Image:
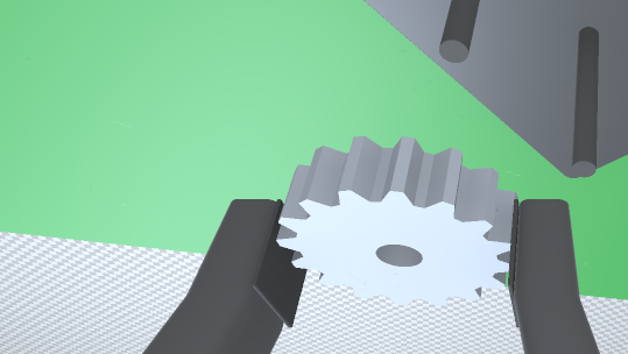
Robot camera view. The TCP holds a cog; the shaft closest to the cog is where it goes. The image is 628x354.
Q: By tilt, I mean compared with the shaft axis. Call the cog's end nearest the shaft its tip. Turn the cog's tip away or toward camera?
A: away

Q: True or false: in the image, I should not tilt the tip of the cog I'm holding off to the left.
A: True

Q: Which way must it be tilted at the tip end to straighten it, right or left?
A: right

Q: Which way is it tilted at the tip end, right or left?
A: left

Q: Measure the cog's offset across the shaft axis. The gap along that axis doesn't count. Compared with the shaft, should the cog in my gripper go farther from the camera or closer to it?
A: It should go farther from the camera.

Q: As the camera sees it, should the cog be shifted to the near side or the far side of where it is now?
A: the far side

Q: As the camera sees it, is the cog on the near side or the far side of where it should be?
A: the near side

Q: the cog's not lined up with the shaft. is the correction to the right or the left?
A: to the right

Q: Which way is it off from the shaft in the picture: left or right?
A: Left
